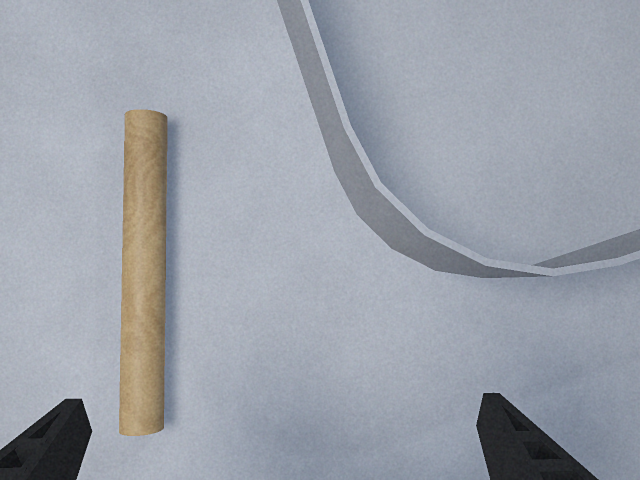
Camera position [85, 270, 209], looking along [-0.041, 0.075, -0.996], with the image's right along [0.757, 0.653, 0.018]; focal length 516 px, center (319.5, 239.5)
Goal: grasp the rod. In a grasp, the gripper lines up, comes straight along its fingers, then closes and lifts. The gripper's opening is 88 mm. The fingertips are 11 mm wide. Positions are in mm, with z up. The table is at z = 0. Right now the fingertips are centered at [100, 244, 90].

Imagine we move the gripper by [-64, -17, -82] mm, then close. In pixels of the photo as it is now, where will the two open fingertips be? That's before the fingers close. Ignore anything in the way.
[26, 283] and [256, 281]

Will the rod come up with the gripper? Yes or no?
Yes
